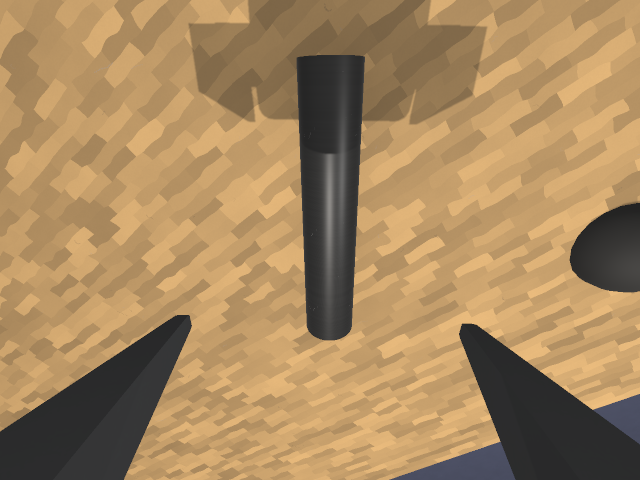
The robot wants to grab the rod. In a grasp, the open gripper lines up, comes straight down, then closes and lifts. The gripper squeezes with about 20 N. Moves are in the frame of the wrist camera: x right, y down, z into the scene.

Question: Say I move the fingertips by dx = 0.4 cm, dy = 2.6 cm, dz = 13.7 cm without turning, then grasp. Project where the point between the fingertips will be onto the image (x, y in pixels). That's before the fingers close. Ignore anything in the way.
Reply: (327, 308)

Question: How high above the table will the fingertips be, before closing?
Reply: 1.2 cm

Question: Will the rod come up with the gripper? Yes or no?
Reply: Yes

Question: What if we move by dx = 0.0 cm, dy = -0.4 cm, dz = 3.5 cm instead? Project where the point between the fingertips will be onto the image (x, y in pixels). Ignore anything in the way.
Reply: (324, 291)

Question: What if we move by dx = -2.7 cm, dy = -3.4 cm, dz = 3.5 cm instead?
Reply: (257, 219)

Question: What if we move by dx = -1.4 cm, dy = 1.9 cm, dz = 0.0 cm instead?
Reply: (279, 389)

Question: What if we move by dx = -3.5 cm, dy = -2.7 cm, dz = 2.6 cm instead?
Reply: (231, 236)
